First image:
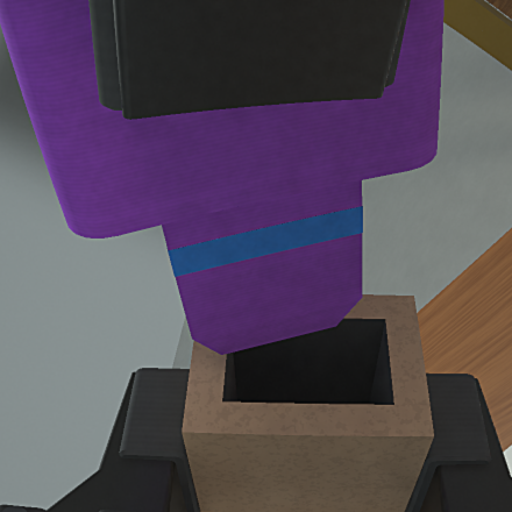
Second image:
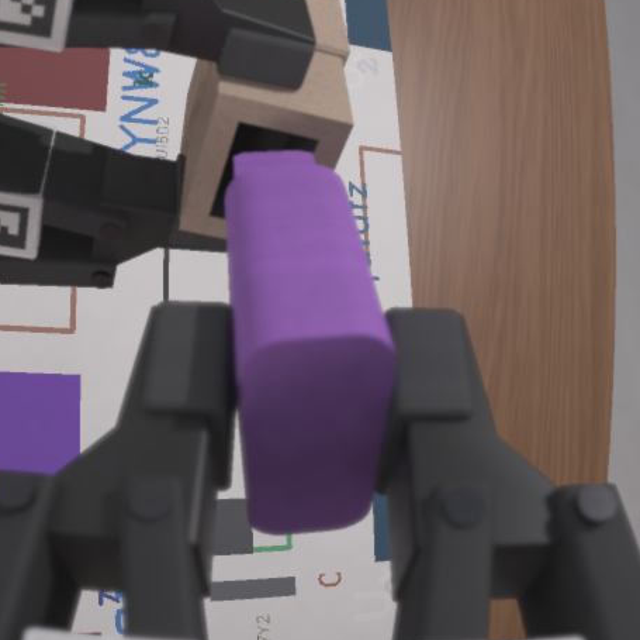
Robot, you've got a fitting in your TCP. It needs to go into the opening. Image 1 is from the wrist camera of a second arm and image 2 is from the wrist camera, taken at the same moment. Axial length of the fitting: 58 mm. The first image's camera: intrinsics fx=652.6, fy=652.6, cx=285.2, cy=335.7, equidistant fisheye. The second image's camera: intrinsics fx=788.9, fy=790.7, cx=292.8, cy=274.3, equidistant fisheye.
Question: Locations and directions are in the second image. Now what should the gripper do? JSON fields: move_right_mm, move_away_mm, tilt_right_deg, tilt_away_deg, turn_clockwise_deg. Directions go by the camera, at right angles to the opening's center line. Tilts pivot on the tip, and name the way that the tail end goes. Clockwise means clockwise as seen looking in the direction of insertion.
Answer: {"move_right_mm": -1.4, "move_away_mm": 5.1, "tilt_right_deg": -4, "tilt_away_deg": 4, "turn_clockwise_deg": 16}
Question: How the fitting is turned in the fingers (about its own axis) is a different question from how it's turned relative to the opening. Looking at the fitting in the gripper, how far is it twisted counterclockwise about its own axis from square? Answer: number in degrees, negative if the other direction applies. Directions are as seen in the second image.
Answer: 0
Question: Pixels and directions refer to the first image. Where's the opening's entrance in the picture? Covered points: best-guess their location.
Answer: x=308, y=358
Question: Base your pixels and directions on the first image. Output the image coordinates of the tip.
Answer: x=270, y=315
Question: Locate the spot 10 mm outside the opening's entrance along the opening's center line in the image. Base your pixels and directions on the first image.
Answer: x=311, y=311
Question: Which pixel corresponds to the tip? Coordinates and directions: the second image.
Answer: x=269, y=187
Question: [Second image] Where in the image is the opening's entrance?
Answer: x=261, y=179
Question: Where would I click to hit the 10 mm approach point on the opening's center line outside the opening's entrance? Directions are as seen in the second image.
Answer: x=262, y=212
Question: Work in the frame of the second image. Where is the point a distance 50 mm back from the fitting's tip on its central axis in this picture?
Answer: x=306, y=402
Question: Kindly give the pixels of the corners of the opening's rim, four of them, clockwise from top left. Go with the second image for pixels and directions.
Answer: x=238, y=121, x=319, y=139, x=282, y=231, x=208, y=216
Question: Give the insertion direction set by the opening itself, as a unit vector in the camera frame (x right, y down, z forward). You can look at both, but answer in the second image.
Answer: [-0.04, -0.70, 0.71]
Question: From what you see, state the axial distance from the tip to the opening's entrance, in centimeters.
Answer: 0.92 cm
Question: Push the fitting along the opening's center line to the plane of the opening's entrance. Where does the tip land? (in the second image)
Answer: x=268, y=157
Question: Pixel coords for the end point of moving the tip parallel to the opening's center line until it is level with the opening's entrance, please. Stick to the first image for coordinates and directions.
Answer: x=270, y=358
